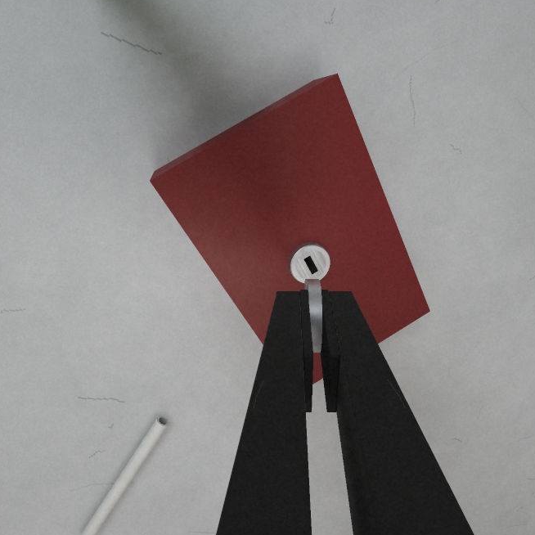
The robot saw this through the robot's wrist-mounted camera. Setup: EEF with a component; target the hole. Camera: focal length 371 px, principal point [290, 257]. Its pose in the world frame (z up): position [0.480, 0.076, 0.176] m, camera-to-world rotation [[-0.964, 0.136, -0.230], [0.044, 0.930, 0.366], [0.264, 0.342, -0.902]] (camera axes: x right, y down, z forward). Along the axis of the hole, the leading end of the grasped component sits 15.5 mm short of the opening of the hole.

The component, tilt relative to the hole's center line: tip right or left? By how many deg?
Right, 15°
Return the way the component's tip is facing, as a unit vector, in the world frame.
[-0.25, 0.17, -0.95]
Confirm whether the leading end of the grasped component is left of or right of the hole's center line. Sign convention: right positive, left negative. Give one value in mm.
-6.4
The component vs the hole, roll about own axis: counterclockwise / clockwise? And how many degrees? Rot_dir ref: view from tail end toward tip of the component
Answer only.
Clockwise, 29°
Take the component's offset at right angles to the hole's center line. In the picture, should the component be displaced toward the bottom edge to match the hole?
No
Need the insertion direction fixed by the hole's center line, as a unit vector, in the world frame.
[0.00, 0.00, -1.00]
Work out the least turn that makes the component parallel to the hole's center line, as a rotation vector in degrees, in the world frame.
[-10, -15, 0]
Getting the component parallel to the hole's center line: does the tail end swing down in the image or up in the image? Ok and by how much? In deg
Down, 9°
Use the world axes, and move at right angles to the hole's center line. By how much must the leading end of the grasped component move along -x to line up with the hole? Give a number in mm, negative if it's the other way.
6.4
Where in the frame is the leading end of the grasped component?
[307, 283]
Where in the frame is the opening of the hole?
[311, 265]
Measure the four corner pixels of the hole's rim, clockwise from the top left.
[303, 259], [310, 255], [318, 270], [311, 274]
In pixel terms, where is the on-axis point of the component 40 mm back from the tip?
[314, 321]
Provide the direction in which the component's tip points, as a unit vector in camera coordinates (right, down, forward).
[0.00, -0.20, 0.98]
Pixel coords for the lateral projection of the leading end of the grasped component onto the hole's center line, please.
[323, 278]
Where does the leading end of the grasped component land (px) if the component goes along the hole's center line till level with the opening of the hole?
[297, 269]
